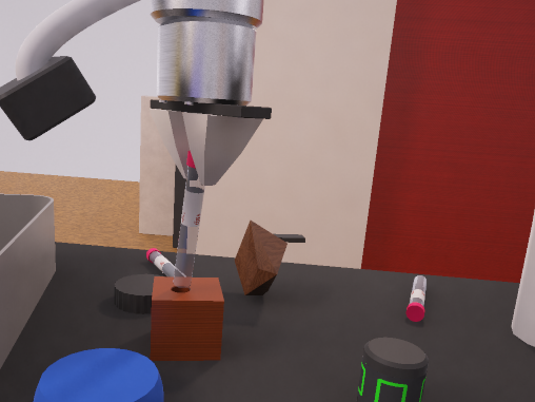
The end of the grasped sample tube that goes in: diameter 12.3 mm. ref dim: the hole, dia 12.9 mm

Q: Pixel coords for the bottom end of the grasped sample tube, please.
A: x=181, y=284
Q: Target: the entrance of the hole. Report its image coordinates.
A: x=180, y=289
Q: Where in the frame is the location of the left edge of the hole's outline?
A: x=171, y=288
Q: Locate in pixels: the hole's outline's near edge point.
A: x=180, y=292
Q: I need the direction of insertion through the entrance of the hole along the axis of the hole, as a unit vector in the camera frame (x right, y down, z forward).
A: [-0.06, 0.97, 0.25]
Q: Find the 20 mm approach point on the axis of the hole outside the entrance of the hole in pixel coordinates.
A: x=181, y=261
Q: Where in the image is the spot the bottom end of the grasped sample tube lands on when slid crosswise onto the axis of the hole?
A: x=180, y=283
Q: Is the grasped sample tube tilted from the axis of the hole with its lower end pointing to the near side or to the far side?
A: Far side
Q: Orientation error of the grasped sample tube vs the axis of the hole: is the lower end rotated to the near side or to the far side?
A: Far side
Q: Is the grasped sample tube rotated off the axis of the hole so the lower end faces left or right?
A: Left
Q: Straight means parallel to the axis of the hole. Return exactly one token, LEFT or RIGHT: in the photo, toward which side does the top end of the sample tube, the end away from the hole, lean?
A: RIGHT
